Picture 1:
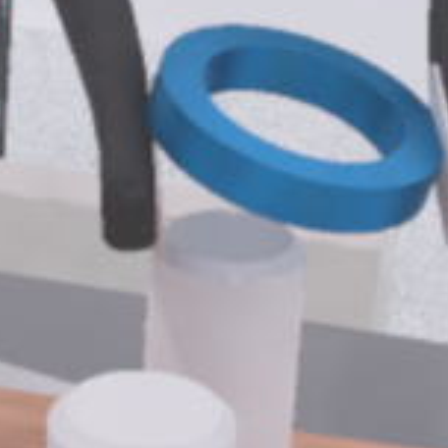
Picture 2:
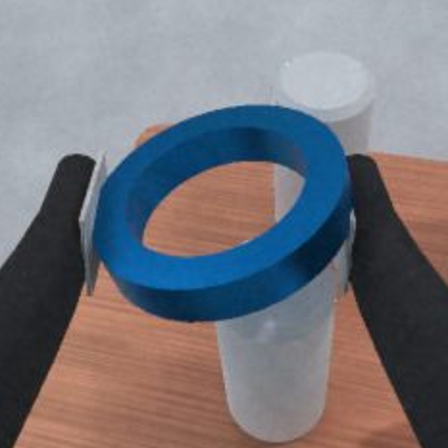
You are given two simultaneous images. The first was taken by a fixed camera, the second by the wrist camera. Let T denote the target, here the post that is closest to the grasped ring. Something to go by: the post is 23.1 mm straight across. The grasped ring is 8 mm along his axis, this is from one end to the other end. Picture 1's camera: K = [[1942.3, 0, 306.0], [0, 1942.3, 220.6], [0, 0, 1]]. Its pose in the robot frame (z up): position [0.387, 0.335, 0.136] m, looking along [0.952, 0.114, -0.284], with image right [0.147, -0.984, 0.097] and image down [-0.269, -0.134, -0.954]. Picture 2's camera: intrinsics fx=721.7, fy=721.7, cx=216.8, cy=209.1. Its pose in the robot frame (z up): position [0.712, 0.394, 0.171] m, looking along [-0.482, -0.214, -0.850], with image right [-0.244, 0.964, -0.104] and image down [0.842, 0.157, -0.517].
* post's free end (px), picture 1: (229,235)
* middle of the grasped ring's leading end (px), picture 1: (288,148)
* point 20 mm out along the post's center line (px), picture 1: (238,107)
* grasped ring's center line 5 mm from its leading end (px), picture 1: (298,119)
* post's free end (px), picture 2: (273,280)
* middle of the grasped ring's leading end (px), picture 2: (227,220)
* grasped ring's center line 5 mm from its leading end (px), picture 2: (218,199)
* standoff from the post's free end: 15.1 mm
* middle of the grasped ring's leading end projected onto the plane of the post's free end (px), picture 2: (232,270)
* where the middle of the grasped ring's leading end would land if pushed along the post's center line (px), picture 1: (280,244)
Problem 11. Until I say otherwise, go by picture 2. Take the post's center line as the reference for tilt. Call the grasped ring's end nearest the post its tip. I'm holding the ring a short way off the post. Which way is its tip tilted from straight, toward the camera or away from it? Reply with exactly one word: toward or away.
toward
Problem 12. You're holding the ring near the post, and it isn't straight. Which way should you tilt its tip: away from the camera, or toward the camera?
away
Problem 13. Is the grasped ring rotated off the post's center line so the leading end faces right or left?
right
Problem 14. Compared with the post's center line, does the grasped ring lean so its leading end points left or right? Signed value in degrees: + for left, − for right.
-12.2
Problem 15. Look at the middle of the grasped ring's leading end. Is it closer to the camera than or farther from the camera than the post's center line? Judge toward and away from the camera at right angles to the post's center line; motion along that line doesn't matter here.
farther
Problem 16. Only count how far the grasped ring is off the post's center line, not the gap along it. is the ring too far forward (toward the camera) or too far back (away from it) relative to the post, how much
too far back, 2.8 mm
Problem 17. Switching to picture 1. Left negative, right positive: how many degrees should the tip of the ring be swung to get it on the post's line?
13.3°
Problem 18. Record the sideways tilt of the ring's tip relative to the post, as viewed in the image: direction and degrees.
Left, 13.3°
